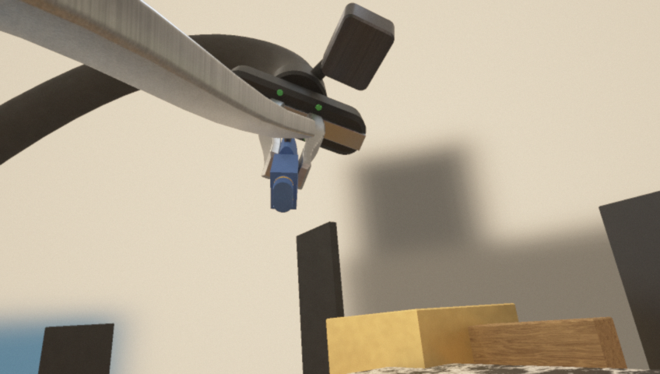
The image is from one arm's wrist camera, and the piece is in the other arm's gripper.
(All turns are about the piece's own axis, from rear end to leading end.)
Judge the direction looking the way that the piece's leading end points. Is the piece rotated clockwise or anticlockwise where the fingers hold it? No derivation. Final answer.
Clockwise

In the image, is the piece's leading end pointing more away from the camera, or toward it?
Toward
